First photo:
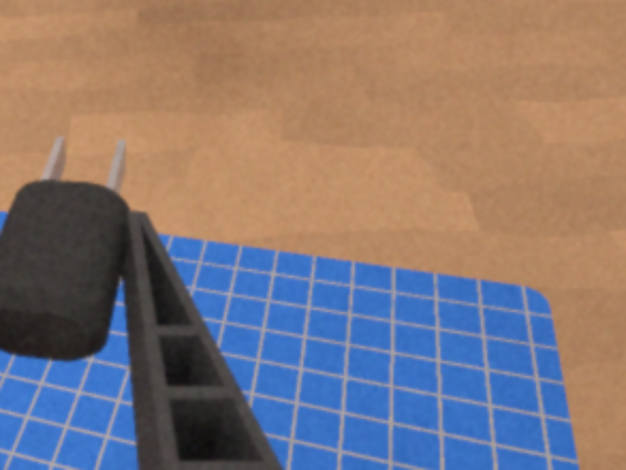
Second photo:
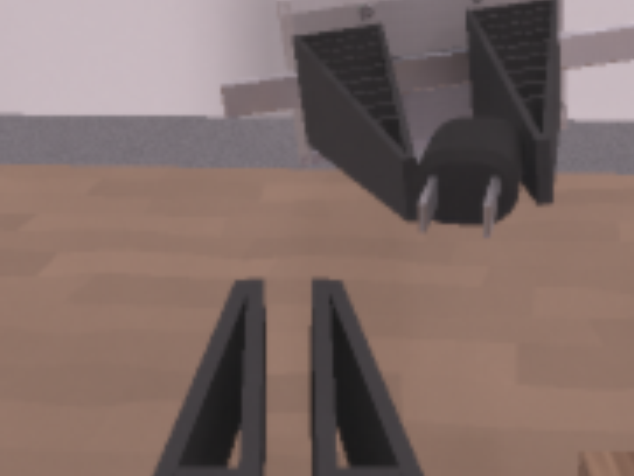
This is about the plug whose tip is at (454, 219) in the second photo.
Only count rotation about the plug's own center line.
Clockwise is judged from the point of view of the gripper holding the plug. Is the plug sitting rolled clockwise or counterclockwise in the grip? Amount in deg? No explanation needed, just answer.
Counterclockwise, 6°
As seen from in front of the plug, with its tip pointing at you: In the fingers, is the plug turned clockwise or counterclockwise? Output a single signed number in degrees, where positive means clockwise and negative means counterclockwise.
6
